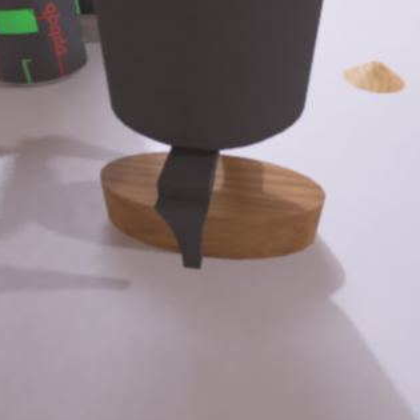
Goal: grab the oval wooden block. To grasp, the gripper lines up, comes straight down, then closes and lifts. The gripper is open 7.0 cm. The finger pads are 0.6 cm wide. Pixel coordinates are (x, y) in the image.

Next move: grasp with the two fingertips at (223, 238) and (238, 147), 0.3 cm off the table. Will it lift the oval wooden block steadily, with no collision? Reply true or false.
false
